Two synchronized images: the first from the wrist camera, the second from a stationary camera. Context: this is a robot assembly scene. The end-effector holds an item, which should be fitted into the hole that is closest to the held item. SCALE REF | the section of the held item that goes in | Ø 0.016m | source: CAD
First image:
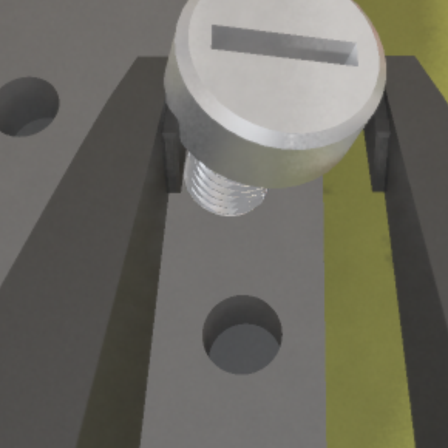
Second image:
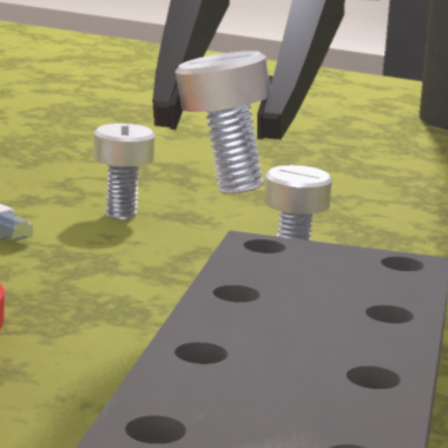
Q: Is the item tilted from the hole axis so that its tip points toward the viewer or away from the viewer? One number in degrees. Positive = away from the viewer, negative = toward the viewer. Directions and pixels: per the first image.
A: 2
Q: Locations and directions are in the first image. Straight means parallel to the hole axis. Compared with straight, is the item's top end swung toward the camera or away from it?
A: The top end is swung toward the camera.
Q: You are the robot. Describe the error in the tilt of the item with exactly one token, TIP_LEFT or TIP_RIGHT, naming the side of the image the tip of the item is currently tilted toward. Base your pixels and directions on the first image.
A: TIP_LEFT
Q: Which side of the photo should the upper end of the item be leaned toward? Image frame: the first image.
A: The left.
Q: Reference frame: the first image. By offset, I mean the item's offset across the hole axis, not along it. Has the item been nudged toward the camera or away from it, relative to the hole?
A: Away from it
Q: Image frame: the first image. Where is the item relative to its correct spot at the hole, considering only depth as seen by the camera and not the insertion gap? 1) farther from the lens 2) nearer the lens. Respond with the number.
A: 1
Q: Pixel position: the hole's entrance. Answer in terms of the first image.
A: (242, 333)
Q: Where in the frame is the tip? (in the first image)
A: (226, 177)
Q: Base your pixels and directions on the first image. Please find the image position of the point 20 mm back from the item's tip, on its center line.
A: (249, 126)
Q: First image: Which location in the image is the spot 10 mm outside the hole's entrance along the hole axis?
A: (240, 319)
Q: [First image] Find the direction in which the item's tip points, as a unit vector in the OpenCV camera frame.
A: [-0.23, 0.49, 0.84]
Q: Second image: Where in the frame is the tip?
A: (241, 187)
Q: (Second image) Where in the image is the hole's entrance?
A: (236, 293)
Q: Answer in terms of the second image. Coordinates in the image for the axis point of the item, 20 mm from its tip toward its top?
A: (231, 130)
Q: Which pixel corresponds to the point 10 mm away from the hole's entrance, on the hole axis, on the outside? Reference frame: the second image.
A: (238, 267)
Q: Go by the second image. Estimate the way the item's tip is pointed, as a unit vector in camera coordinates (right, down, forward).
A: [0.16, 0.97, 0.19]
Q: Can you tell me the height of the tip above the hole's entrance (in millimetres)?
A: 43.9 mm
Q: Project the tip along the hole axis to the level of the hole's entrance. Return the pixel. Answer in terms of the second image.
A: (232, 309)
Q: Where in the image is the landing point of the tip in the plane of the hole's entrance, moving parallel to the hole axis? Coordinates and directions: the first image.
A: (235, 264)
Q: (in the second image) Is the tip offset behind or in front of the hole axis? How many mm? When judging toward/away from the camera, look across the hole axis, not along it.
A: In front, 15.5 mm
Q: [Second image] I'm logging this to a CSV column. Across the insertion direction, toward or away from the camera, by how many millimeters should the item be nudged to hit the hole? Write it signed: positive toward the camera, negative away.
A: -15.5
